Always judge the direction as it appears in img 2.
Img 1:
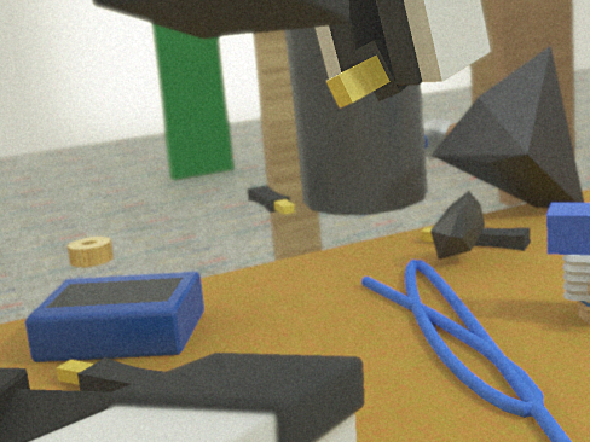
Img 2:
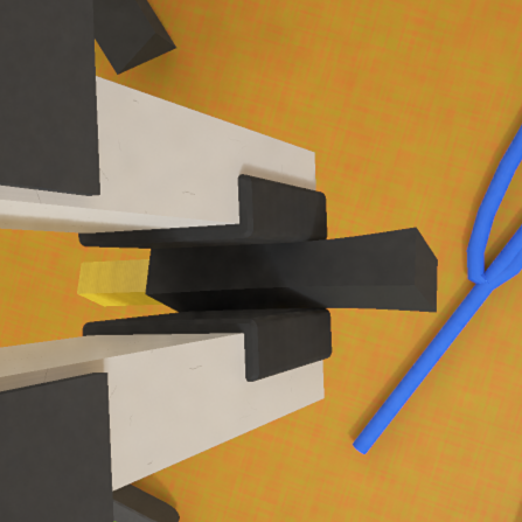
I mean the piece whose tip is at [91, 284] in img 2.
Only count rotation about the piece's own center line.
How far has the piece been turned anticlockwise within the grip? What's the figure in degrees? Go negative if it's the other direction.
-18
